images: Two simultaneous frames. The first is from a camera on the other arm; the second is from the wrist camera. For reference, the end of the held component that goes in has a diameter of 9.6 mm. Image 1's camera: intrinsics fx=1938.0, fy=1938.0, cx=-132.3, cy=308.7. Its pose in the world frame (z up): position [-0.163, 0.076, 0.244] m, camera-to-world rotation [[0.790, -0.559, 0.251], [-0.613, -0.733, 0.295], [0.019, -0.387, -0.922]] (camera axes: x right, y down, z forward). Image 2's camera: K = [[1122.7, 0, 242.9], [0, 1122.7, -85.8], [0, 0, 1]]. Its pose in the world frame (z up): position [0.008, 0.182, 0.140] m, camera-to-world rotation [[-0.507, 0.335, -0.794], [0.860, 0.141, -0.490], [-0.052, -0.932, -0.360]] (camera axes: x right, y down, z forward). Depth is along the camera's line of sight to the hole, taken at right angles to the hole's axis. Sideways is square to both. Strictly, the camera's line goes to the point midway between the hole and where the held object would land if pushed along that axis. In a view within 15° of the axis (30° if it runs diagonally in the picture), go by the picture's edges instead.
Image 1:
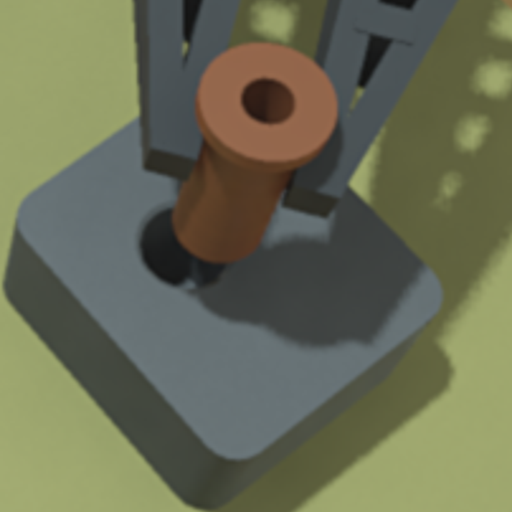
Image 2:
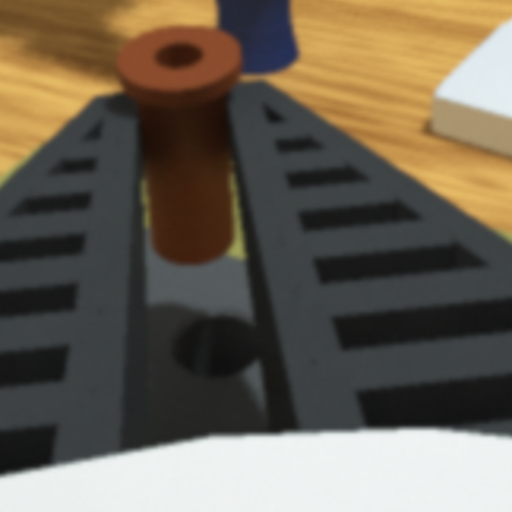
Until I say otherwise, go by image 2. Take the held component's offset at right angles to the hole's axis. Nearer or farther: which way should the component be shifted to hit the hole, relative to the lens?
Nearer
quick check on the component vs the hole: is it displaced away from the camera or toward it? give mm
away from the camera, 3 mm
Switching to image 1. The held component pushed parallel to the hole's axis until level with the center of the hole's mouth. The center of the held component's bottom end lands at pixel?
[196, 271]
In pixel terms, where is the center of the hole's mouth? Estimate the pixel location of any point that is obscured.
[185, 244]
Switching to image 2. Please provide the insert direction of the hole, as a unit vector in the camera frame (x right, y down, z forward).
[0.05, 0.93, 0.36]
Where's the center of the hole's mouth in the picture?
[218, 341]
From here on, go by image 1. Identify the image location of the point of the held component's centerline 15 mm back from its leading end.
[248, 148]
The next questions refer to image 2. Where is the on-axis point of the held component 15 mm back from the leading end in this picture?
[184, 125]
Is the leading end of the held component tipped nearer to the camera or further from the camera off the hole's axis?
further
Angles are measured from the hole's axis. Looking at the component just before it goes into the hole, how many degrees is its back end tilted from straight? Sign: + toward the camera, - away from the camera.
+3°
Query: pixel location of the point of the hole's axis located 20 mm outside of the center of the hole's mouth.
[207, 194]
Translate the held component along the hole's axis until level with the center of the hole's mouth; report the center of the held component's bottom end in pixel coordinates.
[200, 326]
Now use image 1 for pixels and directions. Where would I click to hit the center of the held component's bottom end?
[218, 221]
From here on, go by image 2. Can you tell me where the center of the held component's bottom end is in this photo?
[193, 236]
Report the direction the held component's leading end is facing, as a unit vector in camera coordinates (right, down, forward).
[0.05, 0.91, 0.41]
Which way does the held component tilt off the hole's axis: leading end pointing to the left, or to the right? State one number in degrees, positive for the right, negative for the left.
0
